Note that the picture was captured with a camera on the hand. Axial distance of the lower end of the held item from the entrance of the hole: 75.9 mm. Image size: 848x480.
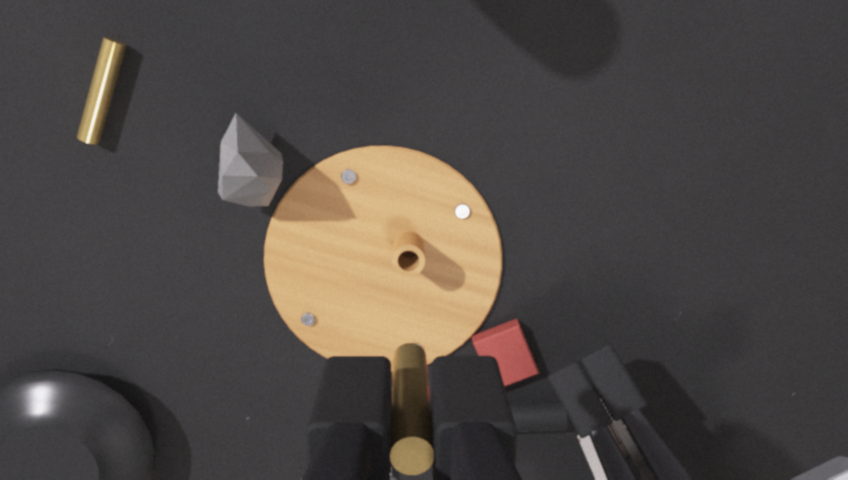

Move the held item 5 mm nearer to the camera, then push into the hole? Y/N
No. That move goes the wrong way. Move the held item 5 mm further from the camera. Then push it straight in.
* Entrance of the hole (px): (408, 260)
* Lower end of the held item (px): (409, 358)
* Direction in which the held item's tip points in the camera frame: [-0.02, -0.29, 0.96]
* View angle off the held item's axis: 26°
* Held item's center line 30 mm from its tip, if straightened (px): (409, 449)
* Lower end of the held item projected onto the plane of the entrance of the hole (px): (410, 245)
